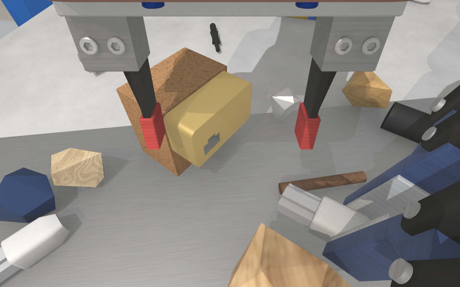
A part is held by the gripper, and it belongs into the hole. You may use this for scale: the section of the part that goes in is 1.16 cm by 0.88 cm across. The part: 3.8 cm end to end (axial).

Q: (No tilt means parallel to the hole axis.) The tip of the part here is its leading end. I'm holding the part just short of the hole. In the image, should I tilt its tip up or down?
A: Up
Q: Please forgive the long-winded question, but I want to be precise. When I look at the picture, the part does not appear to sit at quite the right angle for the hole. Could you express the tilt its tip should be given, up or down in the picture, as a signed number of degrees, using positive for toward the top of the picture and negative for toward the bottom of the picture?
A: +5°
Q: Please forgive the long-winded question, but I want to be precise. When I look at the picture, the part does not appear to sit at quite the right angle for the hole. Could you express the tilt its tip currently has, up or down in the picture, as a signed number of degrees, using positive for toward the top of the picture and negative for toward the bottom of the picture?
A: -5°
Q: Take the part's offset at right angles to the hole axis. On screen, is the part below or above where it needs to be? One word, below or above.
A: below
